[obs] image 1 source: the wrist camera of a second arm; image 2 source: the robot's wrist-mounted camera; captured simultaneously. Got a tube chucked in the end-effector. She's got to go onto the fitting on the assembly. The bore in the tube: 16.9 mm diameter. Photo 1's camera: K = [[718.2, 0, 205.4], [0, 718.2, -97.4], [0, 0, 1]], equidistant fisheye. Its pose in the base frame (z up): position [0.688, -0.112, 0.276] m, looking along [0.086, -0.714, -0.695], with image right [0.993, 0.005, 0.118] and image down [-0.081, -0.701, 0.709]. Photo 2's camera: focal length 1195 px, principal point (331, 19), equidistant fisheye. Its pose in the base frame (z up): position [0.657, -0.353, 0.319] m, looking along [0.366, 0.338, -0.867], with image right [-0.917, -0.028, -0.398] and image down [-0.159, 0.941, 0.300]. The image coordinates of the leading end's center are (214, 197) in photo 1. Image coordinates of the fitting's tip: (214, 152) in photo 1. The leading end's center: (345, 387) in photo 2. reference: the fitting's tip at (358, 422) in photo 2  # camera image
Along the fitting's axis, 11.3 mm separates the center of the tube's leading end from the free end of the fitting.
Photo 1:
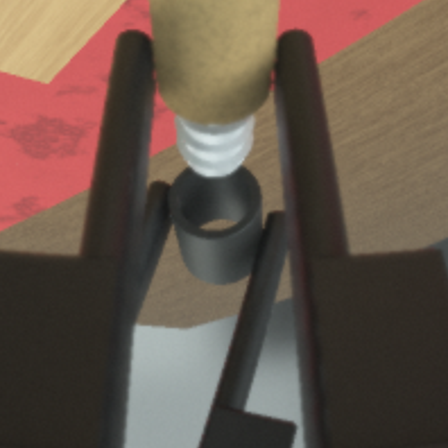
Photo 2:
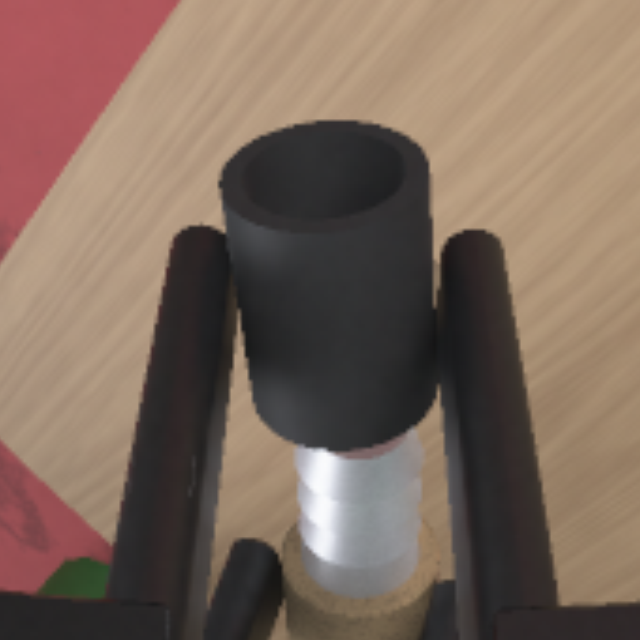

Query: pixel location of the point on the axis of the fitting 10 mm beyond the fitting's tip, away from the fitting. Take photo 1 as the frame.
(214, 174)
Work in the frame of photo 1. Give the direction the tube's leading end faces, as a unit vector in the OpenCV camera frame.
[-0.07, -0.78, -0.63]
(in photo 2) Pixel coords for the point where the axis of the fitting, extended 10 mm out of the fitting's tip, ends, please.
(358, 364)
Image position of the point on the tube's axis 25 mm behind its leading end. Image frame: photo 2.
(327, 209)
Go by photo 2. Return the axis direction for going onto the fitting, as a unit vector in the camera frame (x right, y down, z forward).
[0.02, 0.90, 0.44]
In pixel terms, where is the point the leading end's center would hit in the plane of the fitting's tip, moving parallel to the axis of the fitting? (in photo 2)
(346, 452)
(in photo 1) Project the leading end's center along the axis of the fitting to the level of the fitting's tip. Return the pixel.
(214, 173)
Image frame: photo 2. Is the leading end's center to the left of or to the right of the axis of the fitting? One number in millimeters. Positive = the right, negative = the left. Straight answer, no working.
-1.6
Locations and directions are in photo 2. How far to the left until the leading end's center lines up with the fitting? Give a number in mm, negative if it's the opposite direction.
-1.6
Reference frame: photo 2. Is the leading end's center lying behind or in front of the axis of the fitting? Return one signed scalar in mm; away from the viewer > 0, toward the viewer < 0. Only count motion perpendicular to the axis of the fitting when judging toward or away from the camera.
-5.2
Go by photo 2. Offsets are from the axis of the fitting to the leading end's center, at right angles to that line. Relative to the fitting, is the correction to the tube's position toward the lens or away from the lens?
Away from the lens
